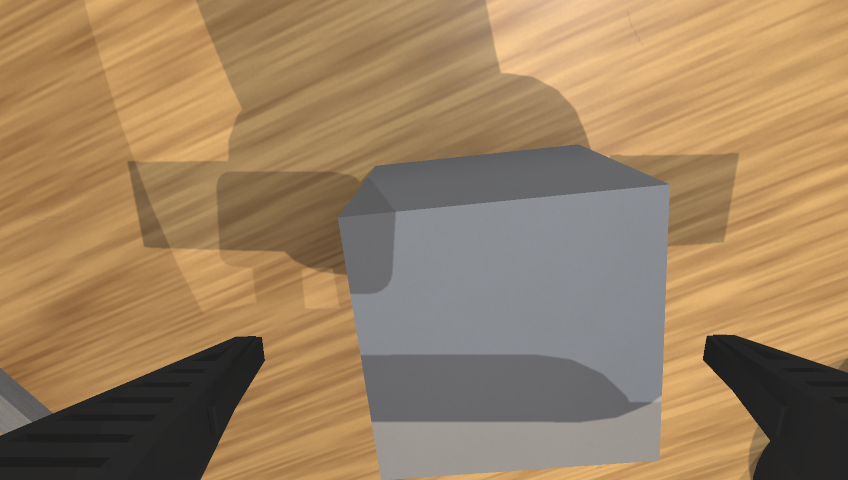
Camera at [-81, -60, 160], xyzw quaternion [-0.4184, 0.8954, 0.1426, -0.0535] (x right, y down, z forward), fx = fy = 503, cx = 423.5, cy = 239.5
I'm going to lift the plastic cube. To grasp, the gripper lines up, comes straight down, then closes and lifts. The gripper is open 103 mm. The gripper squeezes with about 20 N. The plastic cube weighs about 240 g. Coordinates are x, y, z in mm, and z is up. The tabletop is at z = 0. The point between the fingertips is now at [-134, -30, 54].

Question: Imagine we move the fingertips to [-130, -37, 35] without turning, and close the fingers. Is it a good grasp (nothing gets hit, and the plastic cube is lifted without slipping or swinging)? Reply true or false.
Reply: true

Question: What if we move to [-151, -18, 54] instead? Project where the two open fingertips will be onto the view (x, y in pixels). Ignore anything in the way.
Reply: [279, 423] and [696, 423]

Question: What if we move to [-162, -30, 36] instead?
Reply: [356, 384] and [723, 383]

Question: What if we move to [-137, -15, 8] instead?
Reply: [284, 311] and [596, 310]
